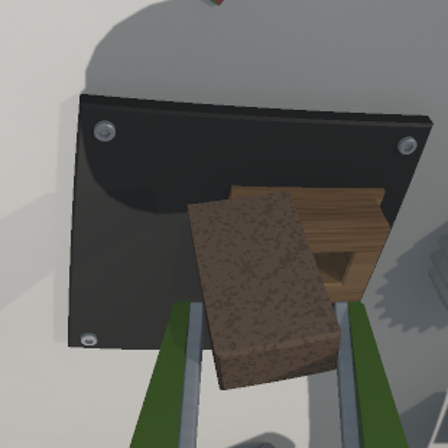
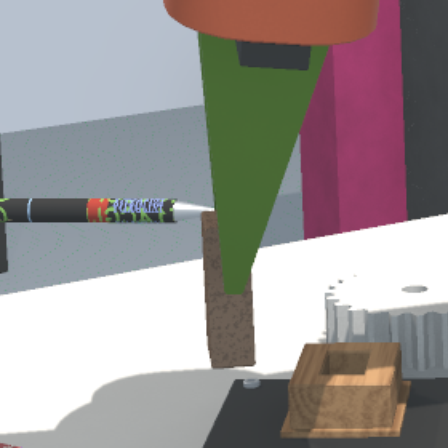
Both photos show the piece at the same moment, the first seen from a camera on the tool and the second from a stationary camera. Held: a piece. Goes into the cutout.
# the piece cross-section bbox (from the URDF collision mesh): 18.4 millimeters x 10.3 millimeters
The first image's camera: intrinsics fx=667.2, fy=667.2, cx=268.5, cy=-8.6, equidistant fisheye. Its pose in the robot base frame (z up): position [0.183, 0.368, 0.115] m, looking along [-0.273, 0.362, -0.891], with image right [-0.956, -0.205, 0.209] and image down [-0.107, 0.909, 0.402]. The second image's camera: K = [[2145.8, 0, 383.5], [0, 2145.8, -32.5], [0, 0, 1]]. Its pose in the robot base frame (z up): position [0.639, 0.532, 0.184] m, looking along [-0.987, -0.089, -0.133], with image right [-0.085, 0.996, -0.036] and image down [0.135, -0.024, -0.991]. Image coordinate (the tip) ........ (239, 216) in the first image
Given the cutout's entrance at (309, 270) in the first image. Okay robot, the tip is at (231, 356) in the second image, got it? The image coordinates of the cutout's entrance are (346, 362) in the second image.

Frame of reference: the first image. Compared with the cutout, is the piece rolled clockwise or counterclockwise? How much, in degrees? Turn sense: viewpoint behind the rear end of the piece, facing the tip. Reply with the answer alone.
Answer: Counterclockwise, 12.9°
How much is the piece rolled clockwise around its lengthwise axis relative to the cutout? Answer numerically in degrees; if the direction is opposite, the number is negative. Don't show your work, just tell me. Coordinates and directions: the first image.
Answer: -12.9
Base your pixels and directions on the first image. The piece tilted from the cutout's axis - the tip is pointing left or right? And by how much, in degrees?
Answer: 0.0°
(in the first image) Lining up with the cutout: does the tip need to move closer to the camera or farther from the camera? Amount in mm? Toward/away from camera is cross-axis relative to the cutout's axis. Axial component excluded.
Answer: Farther, 31.8 mm
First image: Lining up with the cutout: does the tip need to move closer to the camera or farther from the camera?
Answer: Farther
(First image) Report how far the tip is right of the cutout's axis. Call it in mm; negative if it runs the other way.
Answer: -10.1
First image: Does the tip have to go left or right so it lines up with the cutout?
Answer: Right
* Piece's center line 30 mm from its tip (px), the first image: (274, 346)
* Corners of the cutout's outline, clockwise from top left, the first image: (274, 254), (354, 253), (341, 284), (264, 286)
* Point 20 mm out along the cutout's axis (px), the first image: (334, 338)
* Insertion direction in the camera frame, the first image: [-0.21, -0.40, 0.89]
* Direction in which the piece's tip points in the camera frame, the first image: [-0.21, -0.40, 0.89]
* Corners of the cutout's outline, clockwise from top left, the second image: (329, 350), (370, 350), (363, 374), (320, 374)
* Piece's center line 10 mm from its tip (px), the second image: (229, 315)
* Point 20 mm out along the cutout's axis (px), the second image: (342, 283)
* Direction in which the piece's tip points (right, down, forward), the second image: [0.04, 0.99, 0.13]
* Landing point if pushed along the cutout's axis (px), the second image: (232, 393)
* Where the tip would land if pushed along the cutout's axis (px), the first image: (231, 185)
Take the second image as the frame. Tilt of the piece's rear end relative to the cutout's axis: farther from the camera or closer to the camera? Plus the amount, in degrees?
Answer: 0.0°
